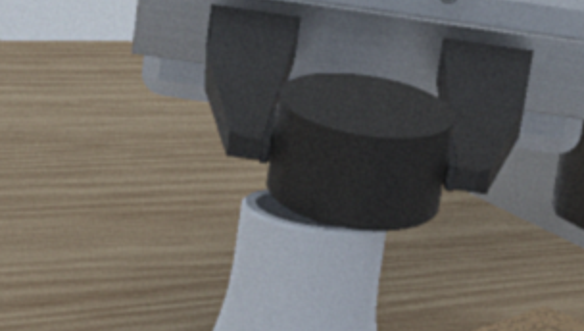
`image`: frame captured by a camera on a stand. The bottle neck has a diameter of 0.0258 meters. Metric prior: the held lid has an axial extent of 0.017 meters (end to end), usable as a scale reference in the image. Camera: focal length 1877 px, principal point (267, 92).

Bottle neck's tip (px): (315, 209)
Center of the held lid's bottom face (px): (352, 195)
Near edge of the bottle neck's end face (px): (311, 228)
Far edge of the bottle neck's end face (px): (318, 190)
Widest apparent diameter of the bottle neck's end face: 140 px
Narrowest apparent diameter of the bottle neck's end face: 39 px
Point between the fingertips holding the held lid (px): (357, 164)
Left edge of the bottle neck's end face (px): (245, 198)
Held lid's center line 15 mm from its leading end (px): (364, 116)
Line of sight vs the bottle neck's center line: 74°
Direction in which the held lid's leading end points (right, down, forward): [-0.13, 0.93, 0.34]
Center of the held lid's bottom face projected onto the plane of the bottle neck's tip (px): (350, 206)
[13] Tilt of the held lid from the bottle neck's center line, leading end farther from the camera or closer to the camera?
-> Farther
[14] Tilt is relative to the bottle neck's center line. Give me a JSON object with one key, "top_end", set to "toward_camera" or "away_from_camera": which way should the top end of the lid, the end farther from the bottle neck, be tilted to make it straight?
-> {"top_end": "away_from_camera"}
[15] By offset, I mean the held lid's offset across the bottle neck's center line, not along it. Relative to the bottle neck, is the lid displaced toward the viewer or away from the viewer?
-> Away from the viewer
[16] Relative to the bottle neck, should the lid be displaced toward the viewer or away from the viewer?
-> Toward the viewer
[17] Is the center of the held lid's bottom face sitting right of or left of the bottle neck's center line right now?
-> Right
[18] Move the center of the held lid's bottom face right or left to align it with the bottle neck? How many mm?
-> Left, 6 mm
